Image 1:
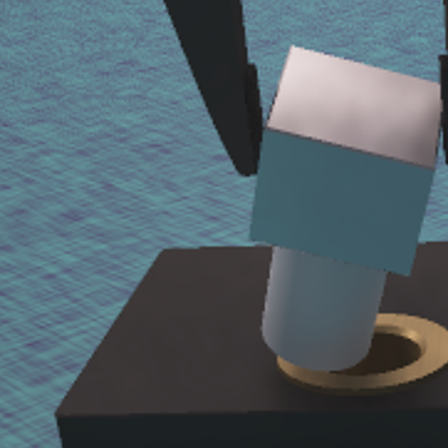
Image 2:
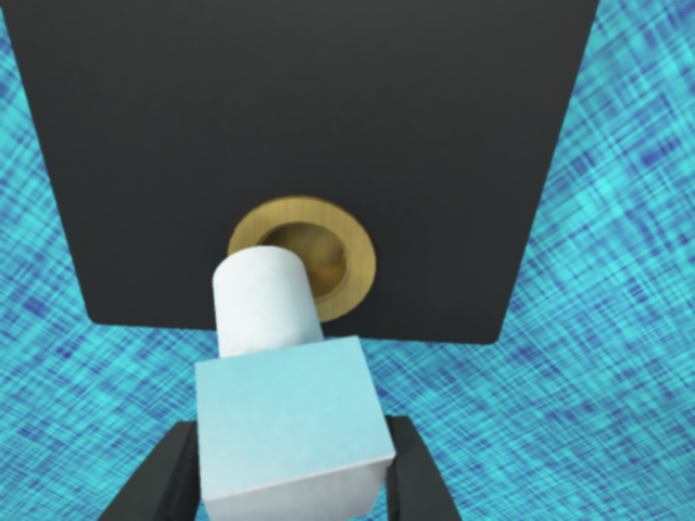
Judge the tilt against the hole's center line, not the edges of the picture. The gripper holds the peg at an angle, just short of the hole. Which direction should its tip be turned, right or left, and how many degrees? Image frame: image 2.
Right, 18 degrees
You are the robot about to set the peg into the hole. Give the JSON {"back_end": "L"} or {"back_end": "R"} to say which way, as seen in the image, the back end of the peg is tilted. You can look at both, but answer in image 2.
{"back_end": "R"}
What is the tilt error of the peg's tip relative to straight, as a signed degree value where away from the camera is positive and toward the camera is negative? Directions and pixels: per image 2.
-12°
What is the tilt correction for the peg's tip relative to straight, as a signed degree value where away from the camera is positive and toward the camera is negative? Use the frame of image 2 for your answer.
+12°
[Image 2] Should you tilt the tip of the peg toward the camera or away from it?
away
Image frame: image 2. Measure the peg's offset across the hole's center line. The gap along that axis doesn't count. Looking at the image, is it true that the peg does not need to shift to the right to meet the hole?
No
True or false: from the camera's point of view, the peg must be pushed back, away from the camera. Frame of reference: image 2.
False
